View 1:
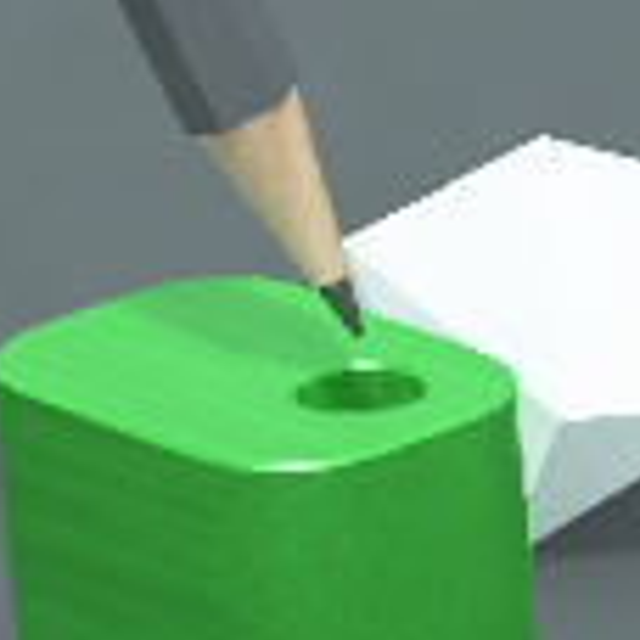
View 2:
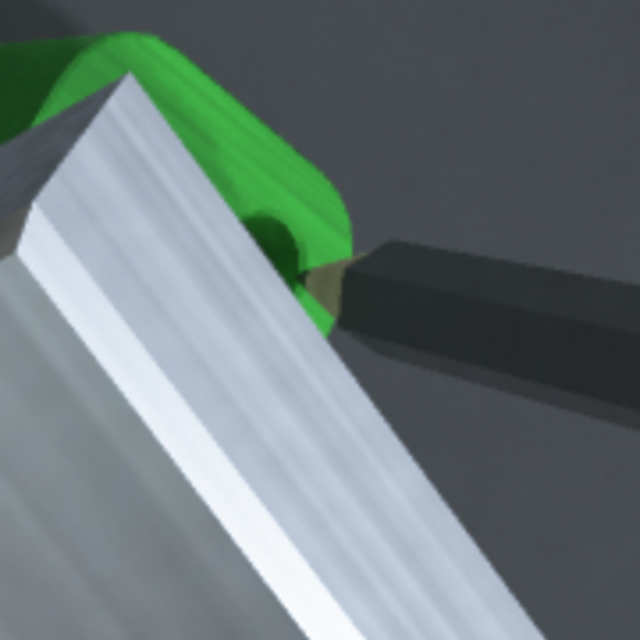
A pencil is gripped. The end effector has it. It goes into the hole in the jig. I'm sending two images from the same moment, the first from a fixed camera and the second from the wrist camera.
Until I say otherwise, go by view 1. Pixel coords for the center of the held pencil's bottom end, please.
(359, 335)
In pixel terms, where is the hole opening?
(360, 386)
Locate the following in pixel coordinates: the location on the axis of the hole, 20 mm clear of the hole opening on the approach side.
(343, 153)
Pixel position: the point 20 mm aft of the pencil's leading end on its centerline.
(250, 118)
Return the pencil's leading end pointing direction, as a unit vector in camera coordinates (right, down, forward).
[0.37, 0.85, 0.37]
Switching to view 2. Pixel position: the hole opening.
(263, 269)
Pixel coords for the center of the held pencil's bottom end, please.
(300, 277)
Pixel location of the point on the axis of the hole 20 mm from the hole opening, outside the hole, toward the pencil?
(408, 267)
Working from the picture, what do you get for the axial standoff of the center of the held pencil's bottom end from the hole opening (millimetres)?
4.8
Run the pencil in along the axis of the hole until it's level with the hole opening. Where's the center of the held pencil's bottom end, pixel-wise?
(267, 277)
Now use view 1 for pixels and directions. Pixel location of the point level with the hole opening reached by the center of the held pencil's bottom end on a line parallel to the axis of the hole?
(363, 390)
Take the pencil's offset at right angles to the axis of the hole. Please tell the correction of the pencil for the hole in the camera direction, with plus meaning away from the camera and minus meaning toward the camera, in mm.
+0.9 mm
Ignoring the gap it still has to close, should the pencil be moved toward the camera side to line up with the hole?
No
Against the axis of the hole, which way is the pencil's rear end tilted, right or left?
Left
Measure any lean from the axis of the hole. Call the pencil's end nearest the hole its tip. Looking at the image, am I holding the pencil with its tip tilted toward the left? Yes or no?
No
